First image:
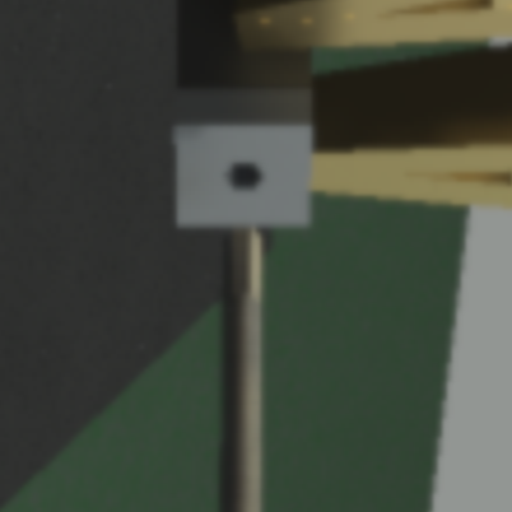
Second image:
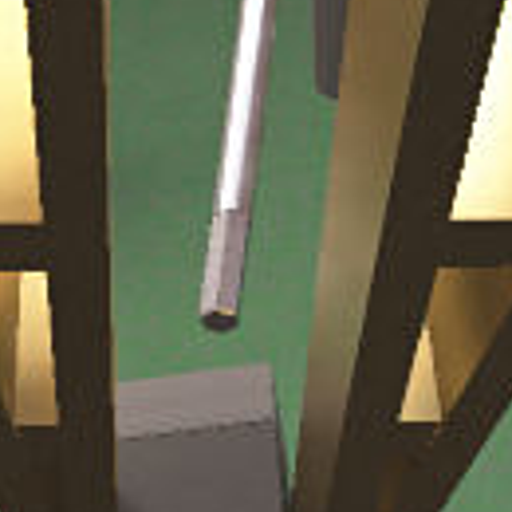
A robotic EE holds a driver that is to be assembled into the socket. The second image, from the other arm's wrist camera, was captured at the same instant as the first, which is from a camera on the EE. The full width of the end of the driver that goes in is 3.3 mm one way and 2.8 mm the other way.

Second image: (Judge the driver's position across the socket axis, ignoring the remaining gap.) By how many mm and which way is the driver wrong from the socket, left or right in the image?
1.6 mm right

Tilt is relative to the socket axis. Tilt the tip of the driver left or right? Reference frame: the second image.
Right
